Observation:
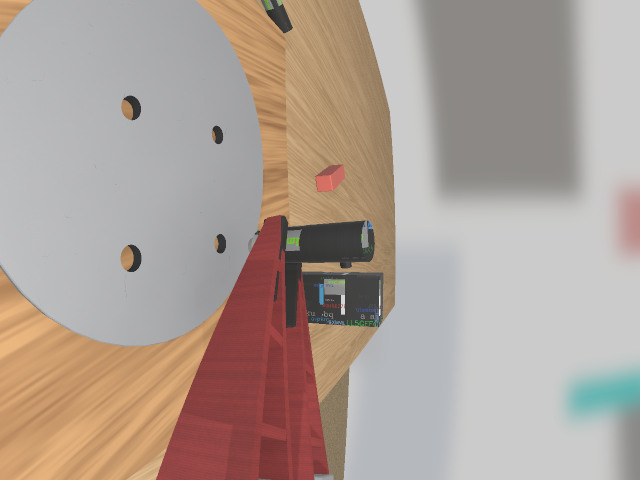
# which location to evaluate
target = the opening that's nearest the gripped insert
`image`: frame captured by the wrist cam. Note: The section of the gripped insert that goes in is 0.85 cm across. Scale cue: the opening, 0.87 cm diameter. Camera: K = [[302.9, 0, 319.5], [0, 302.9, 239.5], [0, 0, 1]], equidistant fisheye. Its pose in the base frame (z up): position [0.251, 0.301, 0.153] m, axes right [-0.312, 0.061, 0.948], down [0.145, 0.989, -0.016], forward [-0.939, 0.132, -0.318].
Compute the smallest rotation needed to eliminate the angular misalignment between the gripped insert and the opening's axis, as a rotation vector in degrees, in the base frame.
[-3, -9, 0]

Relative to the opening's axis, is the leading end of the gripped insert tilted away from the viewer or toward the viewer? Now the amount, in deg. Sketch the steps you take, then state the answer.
If it were straight, the gripped insert would be seen about 59° from end-on
It's seen about 50° from end-on
Its back end leans 59 - 50 = 9° toward the viewer, so its leading end points away from the viewer
=> 9 deg away

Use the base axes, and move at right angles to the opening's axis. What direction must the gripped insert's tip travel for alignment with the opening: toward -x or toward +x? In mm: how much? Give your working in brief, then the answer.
Move toward the bottom of the picture ≈ -1.3 mm, along [0.15, 0.99, 0.00]
Move away from the viewer ≈ -12.1 mm, along [-0.99, 0.15, 0.00]
x: -1.3 × 0.15 + -12.1 × -0.99 = 11.8 mm
=> 11.8 mm +x

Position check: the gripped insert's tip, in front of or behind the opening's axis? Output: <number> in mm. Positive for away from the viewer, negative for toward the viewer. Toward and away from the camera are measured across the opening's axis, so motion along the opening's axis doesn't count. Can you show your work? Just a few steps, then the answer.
Leading end at x=253, y=246, opening at x=220, y=243
Gap along the axis ≈ 10.1 mm
Pushed straight in, it lands at x=235, y=246
Its miss has a component of 15.2 px away from the viewer
Scale that way ≈ 1.26 px/mm
Offset = 15.2 / 1.26 = 12.1 mm
=> +12.1

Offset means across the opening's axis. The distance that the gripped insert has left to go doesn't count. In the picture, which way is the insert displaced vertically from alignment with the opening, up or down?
Down

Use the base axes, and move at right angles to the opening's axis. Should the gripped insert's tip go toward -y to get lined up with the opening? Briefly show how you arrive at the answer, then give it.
Move toward the bottom of the picture ≈ -1.3 mm, along [0.15, 0.99, 0.00]
Move away from the viewer ≈ -12.1 mm, along [-0.99, 0.15, 0.00]
y: -1.3 × 0.99 + -12.1 × 0.15 = -3.1 mm
=> yes

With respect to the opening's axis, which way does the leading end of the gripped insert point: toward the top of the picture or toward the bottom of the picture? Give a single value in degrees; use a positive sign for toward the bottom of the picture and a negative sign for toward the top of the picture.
+2

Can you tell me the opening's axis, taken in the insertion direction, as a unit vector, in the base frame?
[0.00, 0.00, -1.00]

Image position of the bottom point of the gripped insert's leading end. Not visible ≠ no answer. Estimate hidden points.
x=253, y=255

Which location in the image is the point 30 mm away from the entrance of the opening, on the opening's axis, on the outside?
x=280, y=243

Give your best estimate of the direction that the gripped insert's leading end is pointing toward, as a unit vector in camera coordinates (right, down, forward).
[-0.89, 0.05, 0.46]

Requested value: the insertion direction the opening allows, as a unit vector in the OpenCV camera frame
[-0.95, 0.02, 0.32]
